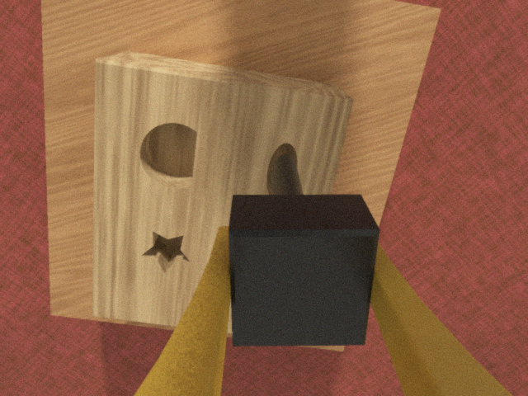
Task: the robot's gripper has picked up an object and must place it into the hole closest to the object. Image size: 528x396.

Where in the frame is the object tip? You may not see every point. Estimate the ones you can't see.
(284, 182)

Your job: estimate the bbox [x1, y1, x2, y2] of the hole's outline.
[266, 143, 297, 201]

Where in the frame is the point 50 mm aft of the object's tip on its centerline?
(297, 268)

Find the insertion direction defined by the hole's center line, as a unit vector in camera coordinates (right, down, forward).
[0.00, -0.37, 0.93]

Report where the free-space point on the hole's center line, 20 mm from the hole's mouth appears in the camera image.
(284, 193)

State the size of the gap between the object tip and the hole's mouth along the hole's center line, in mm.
12.6 mm

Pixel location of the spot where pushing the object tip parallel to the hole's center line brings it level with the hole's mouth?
(282, 170)

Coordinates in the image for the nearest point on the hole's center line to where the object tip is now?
(283, 185)

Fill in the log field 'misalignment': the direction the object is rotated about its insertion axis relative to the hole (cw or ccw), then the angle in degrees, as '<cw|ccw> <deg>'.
ccw 9

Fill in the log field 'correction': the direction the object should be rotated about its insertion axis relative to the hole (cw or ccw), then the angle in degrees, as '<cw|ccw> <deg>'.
cw 9

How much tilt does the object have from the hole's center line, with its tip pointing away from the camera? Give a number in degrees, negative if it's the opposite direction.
-3

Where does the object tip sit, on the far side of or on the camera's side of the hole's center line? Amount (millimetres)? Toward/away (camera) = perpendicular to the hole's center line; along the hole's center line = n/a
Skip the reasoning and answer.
Camera's side, 0.8 mm
